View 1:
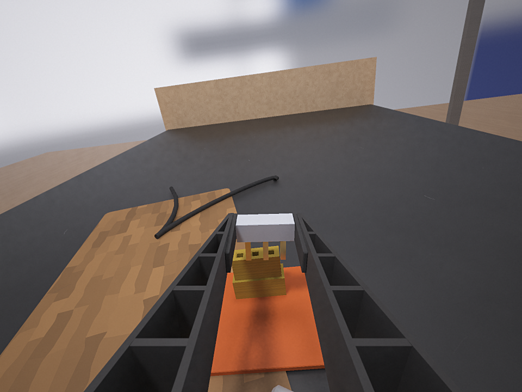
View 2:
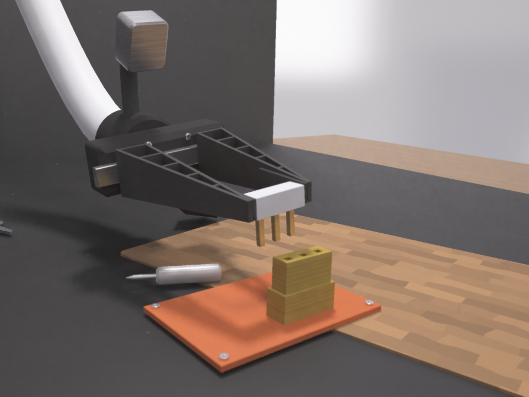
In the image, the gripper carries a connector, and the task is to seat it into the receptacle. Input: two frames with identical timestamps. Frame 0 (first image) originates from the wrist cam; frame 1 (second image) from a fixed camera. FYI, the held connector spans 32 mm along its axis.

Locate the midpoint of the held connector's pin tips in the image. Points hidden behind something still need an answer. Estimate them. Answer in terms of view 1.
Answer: (265, 258)

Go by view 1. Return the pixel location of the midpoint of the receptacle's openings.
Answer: (255, 253)

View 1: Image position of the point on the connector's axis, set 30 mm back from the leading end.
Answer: (265, 221)

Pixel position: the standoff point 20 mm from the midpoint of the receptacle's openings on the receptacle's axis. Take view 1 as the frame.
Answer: (251, 231)

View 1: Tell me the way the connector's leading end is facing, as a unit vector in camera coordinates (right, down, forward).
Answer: [0.03, 0.90, 0.43]

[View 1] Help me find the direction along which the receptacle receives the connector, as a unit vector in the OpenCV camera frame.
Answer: [0.12, 0.90, 0.43]

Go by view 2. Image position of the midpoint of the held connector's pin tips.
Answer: (276, 240)

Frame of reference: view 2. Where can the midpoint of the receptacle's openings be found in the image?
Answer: (303, 254)

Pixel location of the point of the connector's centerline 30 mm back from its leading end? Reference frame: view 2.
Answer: (273, 193)

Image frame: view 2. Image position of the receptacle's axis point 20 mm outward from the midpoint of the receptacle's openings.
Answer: (304, 222)

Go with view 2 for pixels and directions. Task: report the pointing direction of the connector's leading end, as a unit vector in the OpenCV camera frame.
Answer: [0.05, 0.95, 0.30]

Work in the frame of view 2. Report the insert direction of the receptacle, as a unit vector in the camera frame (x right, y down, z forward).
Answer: [-0.02, 0.97, 0.24]

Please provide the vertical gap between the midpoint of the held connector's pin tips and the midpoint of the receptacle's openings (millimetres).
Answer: 6.3 mm

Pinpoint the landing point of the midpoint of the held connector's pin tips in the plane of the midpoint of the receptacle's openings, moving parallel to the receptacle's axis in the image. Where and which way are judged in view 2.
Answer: (275, 250)

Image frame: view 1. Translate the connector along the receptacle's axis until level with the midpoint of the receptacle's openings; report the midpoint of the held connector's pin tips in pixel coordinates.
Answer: (266, 265)

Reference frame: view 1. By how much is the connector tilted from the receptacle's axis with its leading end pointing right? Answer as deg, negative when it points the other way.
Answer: -5.4

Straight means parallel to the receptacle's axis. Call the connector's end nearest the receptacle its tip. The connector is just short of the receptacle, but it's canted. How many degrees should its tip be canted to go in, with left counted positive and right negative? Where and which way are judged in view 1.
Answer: -5.4°

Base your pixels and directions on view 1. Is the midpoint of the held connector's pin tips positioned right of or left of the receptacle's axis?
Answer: Right

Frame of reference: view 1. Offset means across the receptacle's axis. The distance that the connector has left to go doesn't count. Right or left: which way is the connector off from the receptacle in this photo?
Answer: It's off to the right.

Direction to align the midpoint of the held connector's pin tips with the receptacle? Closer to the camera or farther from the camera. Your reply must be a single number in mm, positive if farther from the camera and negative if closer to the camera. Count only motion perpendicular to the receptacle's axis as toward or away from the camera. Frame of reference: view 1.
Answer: 15.7

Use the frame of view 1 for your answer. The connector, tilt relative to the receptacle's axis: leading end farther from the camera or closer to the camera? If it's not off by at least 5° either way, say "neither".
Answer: neither

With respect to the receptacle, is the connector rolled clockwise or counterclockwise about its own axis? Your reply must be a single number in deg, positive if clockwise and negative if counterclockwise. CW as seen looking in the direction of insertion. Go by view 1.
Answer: -0.5
